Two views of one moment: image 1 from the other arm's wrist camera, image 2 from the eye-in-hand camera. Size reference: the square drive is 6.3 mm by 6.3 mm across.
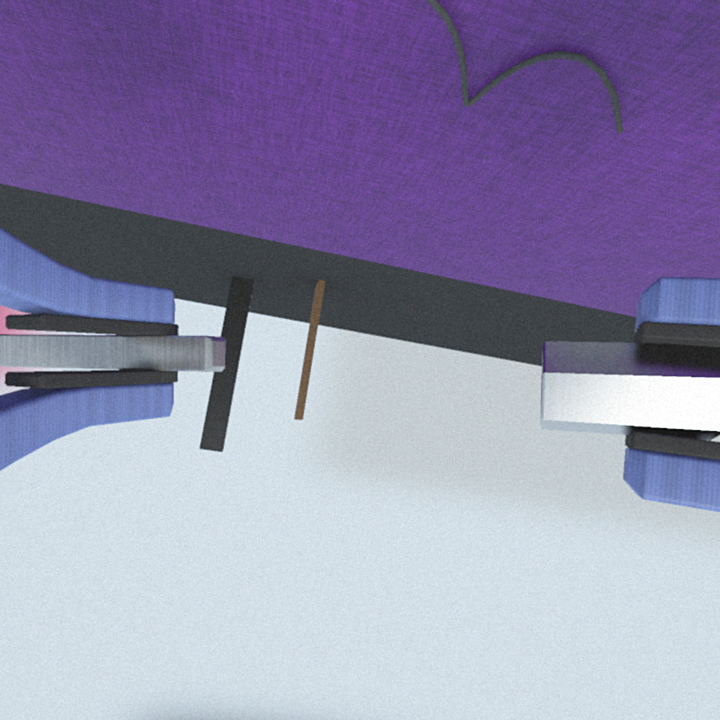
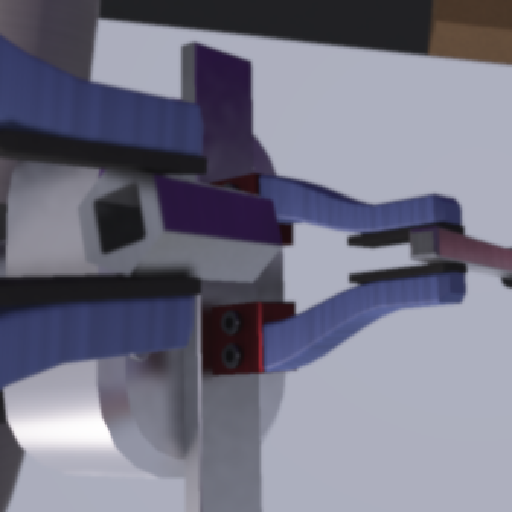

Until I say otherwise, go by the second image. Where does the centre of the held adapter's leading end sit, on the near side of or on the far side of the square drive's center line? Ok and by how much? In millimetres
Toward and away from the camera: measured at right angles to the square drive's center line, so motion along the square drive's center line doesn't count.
Far side, 2 mm
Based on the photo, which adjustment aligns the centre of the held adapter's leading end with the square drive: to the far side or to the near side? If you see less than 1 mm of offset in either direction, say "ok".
Near side
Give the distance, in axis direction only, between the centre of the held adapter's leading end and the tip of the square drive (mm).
55 mm
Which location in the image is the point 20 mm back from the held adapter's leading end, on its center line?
(133, 220)
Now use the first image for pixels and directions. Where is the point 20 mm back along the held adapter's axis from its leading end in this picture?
(697, 392)
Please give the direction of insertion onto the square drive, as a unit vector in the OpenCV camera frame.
[-0.97, -0.02, 0.25]
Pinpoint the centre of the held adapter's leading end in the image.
(541, 386)
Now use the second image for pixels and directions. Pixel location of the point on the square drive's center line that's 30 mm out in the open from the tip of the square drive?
(351, 225)
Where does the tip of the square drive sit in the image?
(422, 243)
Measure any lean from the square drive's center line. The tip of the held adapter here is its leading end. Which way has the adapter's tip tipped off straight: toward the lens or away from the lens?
Toward the lens, by 3°.
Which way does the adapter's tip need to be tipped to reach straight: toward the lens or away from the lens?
Away from the lens, by 3°.
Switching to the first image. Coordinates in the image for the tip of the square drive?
(219, 353)
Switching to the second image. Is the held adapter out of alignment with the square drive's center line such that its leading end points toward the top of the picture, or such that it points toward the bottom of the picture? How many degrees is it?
Up, 2 degrees
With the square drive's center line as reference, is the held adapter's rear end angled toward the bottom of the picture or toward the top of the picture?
Down
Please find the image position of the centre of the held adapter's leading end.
(245, 235)
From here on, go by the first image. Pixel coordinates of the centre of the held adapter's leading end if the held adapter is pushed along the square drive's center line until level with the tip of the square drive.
(208, 376)
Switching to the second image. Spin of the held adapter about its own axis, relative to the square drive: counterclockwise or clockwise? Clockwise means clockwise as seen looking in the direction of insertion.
Counterclockwise
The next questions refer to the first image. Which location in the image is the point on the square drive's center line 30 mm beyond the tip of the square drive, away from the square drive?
(382, 356)
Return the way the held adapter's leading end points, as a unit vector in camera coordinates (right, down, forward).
[-0.95, -0.03, 0.31]
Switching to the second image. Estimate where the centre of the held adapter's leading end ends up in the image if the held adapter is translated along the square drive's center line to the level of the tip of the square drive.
(407, 264)
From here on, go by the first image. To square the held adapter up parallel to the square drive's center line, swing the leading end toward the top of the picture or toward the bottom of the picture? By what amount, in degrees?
Down, 1 degree
